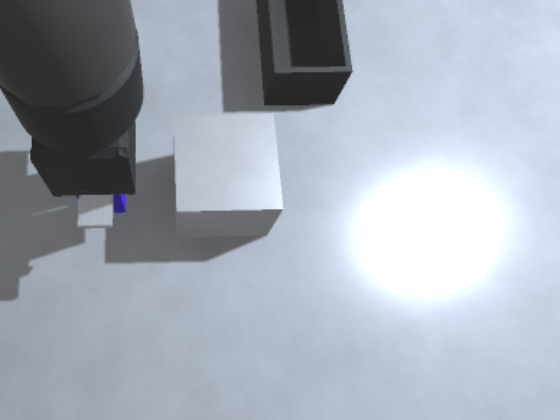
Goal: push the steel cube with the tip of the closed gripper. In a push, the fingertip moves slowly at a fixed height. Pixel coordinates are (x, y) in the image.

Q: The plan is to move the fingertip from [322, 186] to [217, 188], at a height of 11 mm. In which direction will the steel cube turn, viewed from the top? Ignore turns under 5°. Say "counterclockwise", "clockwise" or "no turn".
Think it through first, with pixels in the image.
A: In the image, it goes mostly left.
The center of mass is at [222, 178]. Projected to the push's height, it's at [220, 188].
The push's line passes through the center of mass.
Pushing left, through the center of mass, slides it with almost no turn.
Answer: no turn
